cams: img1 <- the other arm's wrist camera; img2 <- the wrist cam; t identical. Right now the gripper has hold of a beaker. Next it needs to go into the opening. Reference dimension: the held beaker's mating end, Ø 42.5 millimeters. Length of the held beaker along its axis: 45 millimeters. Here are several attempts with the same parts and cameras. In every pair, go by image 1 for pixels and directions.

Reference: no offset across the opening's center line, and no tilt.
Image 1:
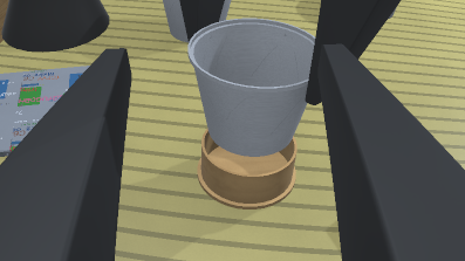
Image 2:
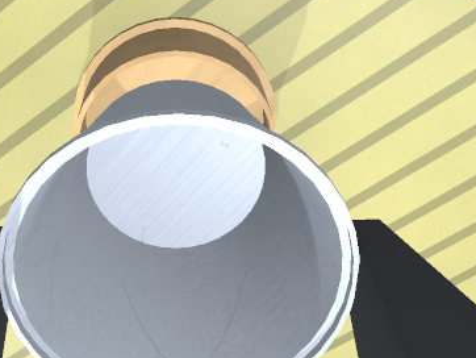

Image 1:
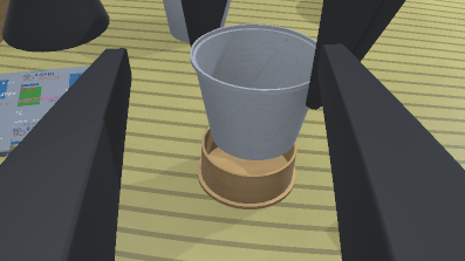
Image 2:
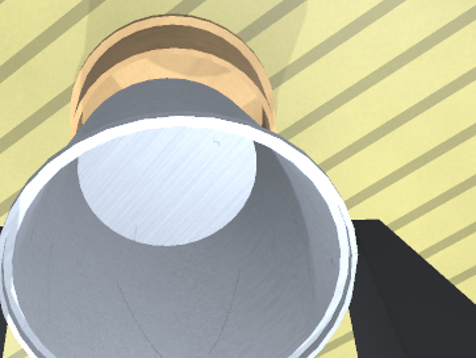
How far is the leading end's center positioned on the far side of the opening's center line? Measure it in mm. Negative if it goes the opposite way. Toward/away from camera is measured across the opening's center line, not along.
0
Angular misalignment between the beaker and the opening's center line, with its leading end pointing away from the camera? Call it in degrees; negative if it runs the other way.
-2

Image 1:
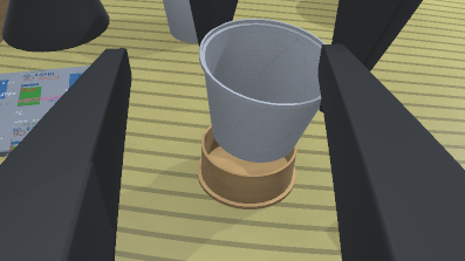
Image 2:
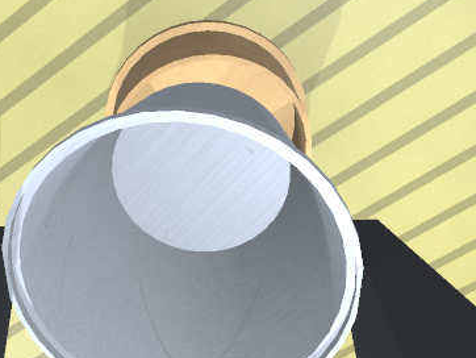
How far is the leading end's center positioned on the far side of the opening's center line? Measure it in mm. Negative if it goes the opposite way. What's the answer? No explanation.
-2
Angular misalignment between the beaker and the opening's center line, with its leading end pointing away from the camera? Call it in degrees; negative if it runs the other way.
5

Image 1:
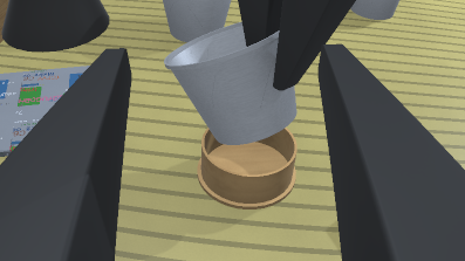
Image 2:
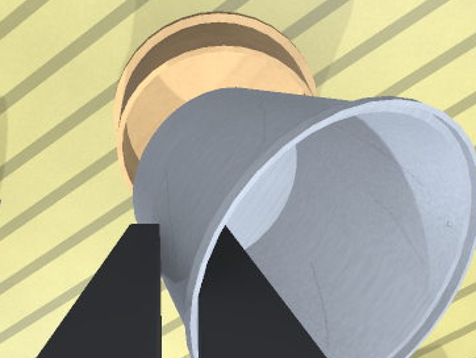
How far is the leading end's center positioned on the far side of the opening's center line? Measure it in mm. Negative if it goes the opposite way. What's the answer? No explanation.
1
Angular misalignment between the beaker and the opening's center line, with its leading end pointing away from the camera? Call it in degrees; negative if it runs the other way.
-14
